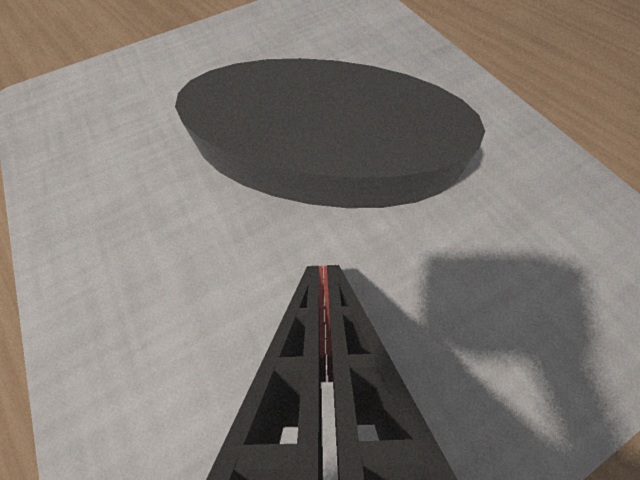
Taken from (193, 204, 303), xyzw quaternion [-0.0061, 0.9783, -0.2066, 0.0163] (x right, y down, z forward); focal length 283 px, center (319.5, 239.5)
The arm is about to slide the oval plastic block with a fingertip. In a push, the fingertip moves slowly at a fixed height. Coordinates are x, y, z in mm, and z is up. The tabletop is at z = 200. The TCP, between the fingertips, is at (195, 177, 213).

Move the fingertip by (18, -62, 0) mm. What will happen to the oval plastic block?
It slides, and turns clockwise by about 25° (seen from above).

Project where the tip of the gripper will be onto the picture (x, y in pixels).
(281, 132)

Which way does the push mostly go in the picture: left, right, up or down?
up
